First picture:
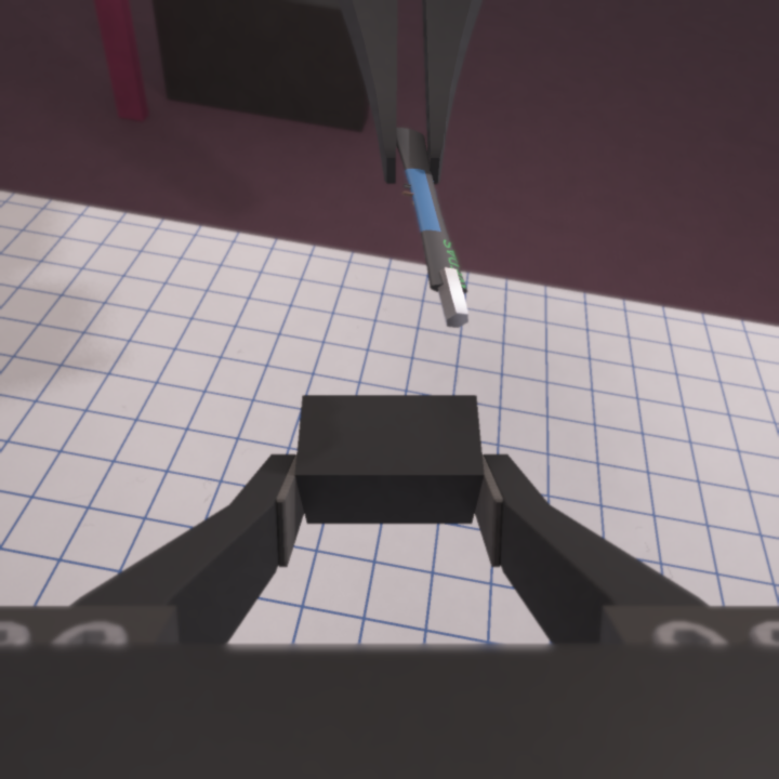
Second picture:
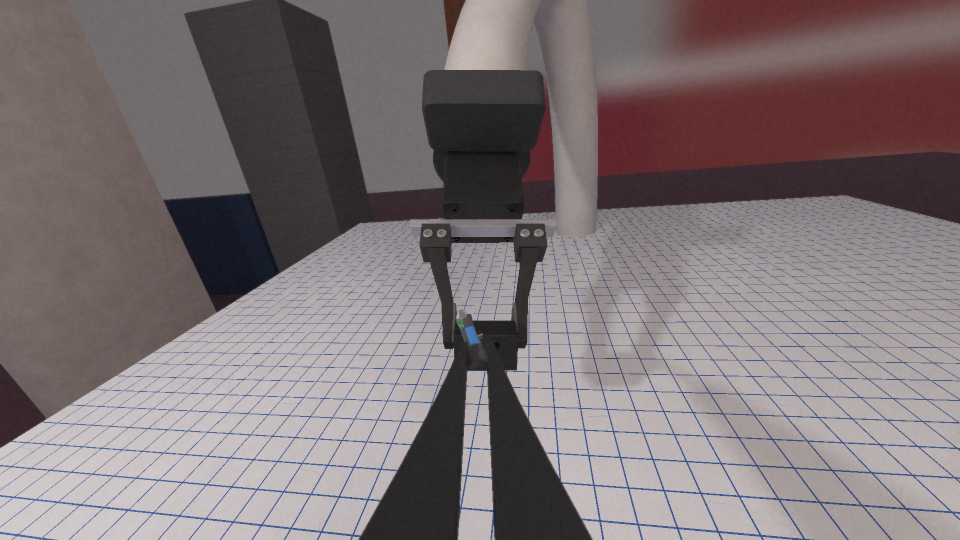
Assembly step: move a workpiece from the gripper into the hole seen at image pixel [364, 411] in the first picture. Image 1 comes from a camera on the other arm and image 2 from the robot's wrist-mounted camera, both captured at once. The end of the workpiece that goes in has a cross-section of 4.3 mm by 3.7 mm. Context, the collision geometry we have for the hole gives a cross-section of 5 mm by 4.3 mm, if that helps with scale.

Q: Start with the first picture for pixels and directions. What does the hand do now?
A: Swing the workpiece's tail end 9° right and 5° away from the camera, pivoting on its tip. Roll it 22° clockwise, as seen from its tail end. Shift the workpiece 16 mm left and 19 mm away from the camera. Then guide it straight in.
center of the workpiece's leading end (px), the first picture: (457, 321)
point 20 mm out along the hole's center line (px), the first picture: (366, 328)
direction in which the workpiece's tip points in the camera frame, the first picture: [0.16, 0.85, -0.50]
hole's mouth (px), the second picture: (495, 346)
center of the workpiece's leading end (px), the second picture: (461, 312)
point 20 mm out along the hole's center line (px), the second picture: (498, 371)
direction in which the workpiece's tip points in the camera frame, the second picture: [-0.17, -0.20, 0.96]
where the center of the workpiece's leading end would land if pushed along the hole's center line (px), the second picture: (462, 308)
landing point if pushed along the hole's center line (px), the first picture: (459, 343)
